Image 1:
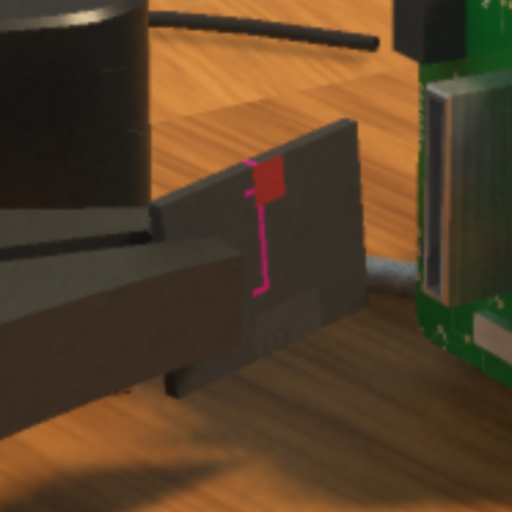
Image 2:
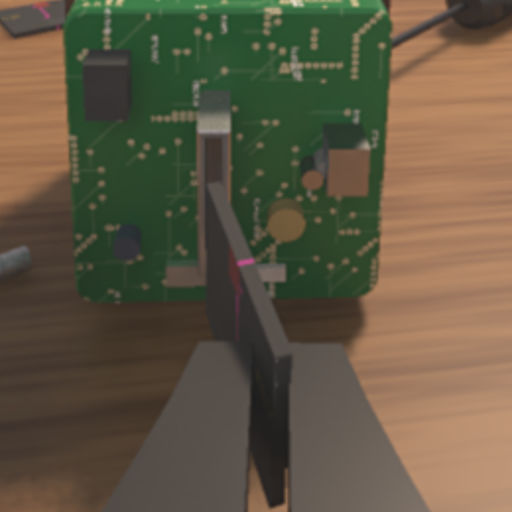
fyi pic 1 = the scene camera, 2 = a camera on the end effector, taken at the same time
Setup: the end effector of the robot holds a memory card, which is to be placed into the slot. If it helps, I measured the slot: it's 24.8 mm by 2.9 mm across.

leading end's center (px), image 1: (357, 212)
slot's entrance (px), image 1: (434, 196)
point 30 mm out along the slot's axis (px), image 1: (215, 240)
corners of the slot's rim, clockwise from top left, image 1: (429, 96), (442, 103), (439, 295), (426, 287)
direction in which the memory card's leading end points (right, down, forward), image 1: [0.55, -0.34, 0.76]
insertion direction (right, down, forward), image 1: [0.75, -0.19, 0.64]
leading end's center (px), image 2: (212, 248)
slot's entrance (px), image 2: (213, 206)
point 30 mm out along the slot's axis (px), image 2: (210, 344)
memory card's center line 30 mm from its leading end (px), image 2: (275, 420)
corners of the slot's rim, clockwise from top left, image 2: (204, 138), (222, 137), (222, 271), (205, 271)
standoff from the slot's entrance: 11 mm
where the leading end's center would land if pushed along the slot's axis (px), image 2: (213, 206)
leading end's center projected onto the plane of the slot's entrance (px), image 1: (434, 196)
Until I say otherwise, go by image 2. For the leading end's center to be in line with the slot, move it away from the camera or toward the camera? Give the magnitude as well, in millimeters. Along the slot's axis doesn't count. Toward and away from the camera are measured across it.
0 mm
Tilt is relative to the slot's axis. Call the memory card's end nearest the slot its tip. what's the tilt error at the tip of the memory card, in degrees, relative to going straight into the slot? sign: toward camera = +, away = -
+4°
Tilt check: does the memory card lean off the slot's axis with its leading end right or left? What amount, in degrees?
left, 15 degrees
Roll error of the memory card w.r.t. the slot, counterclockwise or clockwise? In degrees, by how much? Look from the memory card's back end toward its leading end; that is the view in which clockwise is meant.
0 degrees
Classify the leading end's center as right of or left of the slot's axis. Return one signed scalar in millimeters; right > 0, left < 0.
0
